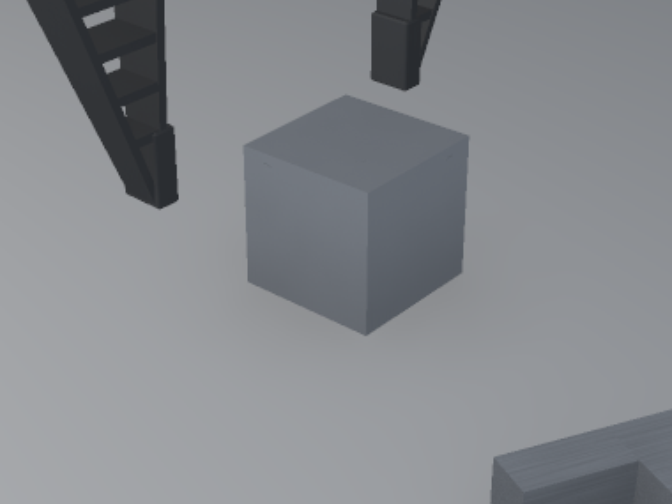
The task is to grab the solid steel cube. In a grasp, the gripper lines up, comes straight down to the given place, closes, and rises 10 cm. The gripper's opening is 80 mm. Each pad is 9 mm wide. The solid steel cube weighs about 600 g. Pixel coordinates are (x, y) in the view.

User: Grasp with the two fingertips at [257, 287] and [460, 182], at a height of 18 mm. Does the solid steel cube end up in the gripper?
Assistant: Yes
